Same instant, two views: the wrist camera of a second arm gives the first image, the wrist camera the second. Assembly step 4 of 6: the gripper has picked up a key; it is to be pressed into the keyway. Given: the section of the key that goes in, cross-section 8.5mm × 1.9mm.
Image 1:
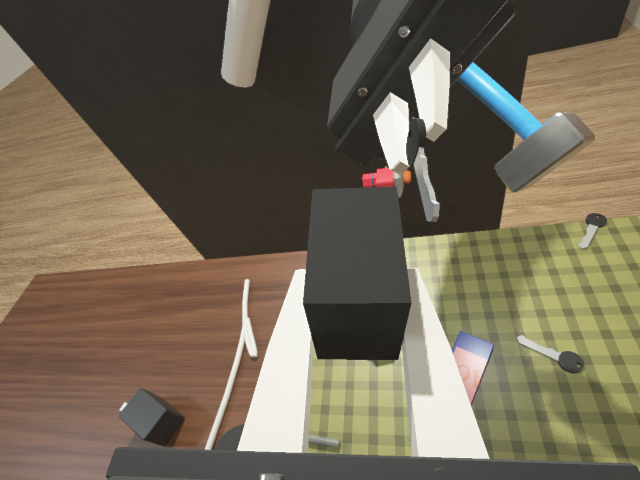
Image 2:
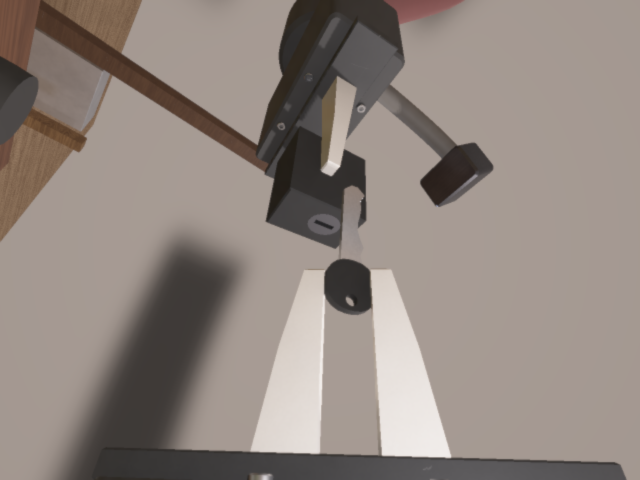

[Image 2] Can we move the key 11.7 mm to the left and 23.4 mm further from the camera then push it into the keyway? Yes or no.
No. Turn the key 7.6° clockwise, as seen from its tail end. Then make that move, and slide it straight in.
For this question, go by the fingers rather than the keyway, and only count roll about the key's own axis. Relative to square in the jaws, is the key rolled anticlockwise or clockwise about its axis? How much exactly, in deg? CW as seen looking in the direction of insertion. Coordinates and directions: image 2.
clockwise, 25.8°
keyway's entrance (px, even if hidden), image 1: [357, 218]
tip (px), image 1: [434, 219]
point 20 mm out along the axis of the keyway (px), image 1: [356, 178]
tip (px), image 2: [353, 188]
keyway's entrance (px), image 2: [323, 224]
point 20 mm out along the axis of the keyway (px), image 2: [321, 262]
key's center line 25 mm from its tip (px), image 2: [351, 240]
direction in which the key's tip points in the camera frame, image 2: [0.07, -0.82, 0.56]
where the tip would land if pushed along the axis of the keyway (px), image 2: [353, 187]
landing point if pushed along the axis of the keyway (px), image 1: [434, 219]
